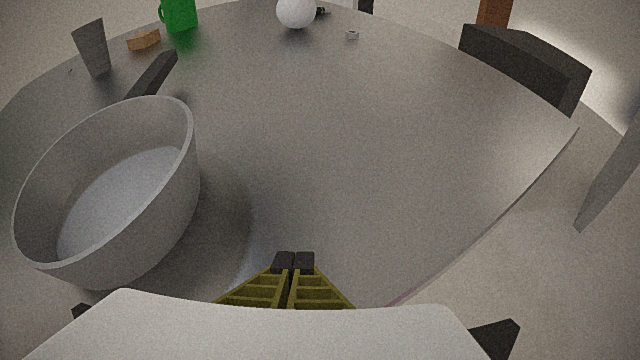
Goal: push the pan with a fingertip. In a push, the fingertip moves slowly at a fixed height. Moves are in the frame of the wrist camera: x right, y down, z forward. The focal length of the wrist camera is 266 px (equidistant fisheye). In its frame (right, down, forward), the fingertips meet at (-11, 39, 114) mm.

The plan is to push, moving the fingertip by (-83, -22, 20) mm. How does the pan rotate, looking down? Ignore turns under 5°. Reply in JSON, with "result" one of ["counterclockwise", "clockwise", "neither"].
{"result": "neither"}

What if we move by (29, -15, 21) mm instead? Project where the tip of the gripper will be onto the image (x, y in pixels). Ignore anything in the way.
(355, 225)

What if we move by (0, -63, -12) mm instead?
(292, 119)

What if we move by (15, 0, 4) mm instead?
(328, 265)

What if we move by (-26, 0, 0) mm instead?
(239, 265)
